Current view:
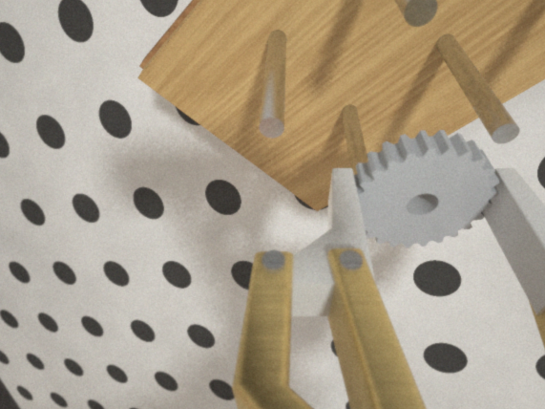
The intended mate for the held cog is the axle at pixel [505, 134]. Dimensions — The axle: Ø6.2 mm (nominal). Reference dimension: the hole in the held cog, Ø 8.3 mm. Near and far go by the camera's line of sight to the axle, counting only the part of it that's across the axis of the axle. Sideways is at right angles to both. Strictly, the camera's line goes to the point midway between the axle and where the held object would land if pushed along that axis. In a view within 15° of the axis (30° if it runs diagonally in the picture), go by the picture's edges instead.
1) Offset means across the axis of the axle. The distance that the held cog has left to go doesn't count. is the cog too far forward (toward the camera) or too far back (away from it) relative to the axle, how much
too far back, 4.4 mm
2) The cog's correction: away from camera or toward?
Toward the camera.
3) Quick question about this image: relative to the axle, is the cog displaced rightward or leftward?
It's displaced leftward.
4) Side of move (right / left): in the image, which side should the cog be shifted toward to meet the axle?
Right
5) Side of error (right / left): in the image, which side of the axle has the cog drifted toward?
Left
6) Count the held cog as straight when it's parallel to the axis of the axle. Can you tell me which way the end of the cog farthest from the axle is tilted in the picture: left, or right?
Right
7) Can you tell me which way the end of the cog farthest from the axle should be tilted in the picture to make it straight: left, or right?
Left
